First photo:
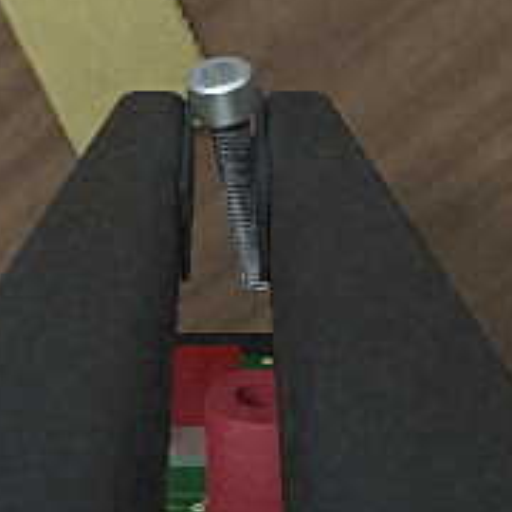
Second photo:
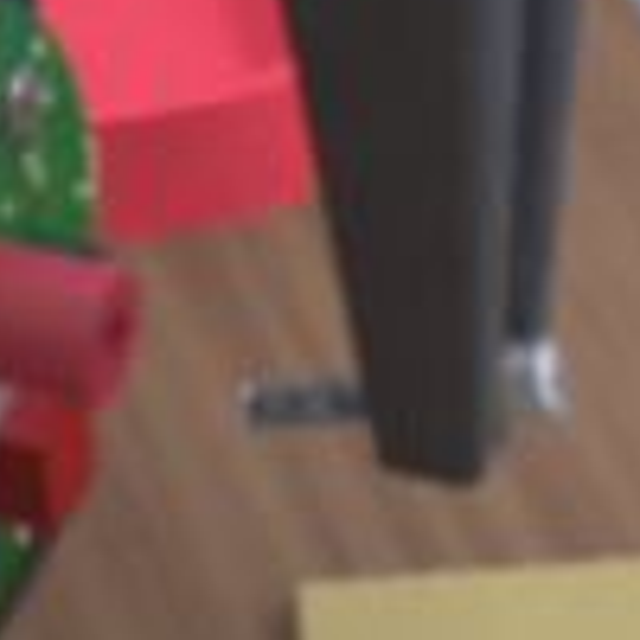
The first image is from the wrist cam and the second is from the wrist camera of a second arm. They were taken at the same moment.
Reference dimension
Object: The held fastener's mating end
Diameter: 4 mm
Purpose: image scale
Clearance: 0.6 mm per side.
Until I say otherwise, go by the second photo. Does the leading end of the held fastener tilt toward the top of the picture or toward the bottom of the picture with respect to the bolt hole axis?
down

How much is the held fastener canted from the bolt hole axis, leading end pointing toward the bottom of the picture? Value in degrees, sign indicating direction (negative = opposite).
18

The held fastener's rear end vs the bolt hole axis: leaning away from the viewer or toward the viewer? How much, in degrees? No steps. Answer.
4° toward

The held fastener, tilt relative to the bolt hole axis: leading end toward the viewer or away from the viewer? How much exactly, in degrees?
4° away

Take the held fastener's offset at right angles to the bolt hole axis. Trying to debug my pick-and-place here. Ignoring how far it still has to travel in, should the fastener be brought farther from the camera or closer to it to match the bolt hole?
Closer

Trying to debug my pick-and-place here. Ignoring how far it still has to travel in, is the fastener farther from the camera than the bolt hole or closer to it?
Farther
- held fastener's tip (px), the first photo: [261, 278]
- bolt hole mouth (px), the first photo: [260, 395]
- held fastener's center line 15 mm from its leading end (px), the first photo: [237, 160]
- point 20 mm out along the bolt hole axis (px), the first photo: [262, 217]
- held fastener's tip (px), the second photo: [249, 408]
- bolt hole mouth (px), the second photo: [114, 340]
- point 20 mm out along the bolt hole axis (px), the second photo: [348, 394]
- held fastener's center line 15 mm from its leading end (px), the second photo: [429, 391]
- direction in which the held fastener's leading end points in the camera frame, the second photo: [-0.94, 0.10, 0.32]
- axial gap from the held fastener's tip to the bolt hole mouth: 11.6 mm
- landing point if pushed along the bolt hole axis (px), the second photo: [117, 377]
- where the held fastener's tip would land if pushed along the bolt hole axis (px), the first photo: [260, 376]
